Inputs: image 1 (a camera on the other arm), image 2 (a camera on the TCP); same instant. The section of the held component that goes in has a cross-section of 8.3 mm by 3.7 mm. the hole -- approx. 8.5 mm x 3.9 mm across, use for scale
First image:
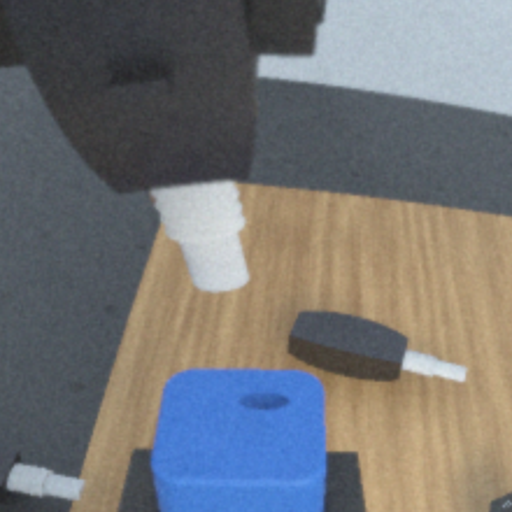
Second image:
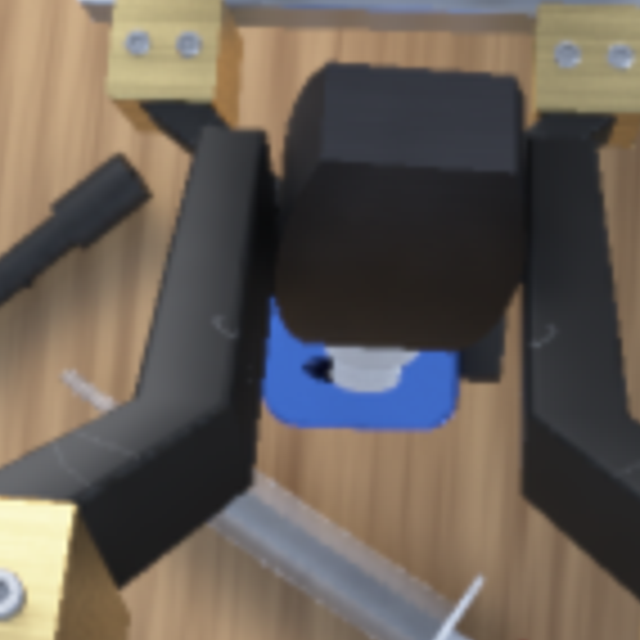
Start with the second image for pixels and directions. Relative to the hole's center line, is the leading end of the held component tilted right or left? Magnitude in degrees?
7° left

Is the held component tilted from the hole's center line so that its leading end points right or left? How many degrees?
7° left

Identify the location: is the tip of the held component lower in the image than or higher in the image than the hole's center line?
lower

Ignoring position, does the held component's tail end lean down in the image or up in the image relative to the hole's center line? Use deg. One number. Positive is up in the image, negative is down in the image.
16

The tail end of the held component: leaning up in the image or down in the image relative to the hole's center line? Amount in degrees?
16° up
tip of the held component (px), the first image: [221, 281]
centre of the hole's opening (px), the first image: [263, 400]
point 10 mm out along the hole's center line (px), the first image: [263, 355]
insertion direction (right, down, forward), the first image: [-0.03, 0.69, 0.72]
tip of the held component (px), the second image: [364, 378]
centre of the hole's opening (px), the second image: [333, 368]
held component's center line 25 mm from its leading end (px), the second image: [379, 309]
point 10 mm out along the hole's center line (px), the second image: [326, 366]
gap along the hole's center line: 23 mm
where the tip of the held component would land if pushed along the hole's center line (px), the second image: [376, 383]
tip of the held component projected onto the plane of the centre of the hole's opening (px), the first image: [227, 392]
